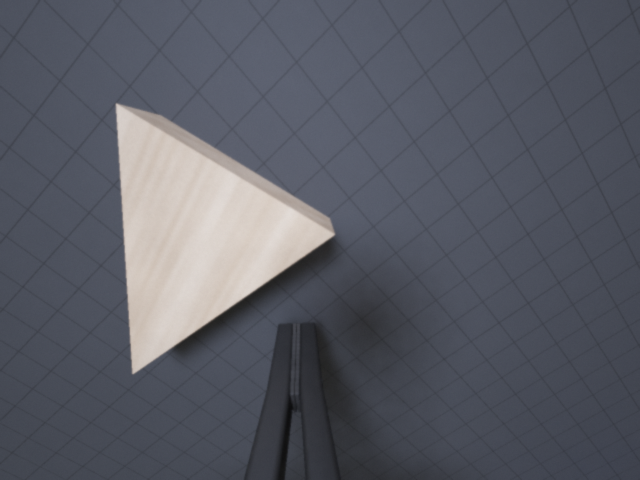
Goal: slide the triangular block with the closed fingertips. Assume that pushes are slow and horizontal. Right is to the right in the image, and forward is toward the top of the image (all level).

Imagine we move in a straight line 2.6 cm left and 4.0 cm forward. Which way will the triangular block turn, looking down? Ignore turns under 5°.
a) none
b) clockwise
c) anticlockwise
a
